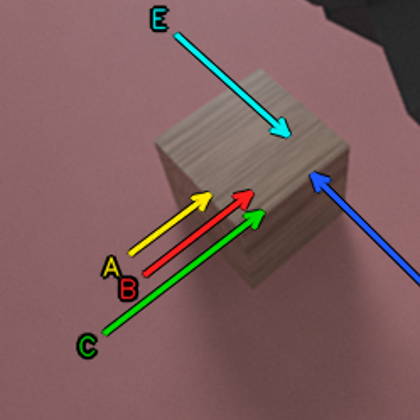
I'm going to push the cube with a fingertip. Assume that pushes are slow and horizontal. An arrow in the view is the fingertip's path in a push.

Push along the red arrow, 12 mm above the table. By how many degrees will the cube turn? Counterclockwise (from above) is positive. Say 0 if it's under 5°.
0
